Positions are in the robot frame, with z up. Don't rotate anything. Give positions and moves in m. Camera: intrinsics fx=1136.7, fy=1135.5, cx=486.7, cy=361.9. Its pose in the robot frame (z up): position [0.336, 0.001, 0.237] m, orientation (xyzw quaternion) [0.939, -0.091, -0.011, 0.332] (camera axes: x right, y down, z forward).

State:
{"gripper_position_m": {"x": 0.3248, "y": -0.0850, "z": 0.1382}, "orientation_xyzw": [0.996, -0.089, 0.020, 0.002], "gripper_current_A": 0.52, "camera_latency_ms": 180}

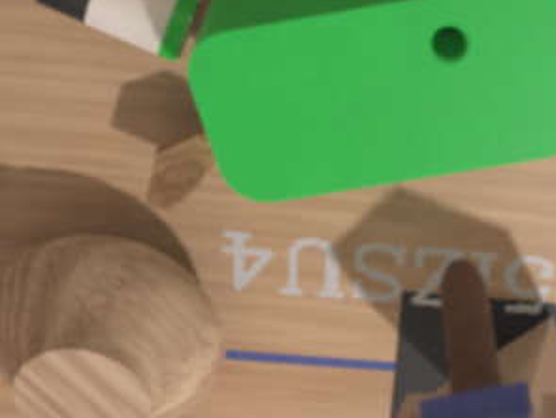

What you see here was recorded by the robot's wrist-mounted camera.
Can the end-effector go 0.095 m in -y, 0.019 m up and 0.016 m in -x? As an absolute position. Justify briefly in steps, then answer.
Now at {"x": 0.3248, "y": -0.0850, "z": 0.1382}
Move by {"x": -0.0160, "y": -0.0950, "z": 0.0190}
x: 0.3248 - 0.0160 = 0.3088
y: -0.0850 - 0.0950 = -0.1800
z: 0.1382 + 0.0190 = 0.1572
=> {"x": 0.3088, "y": -0.1800, "z": 0.1572}
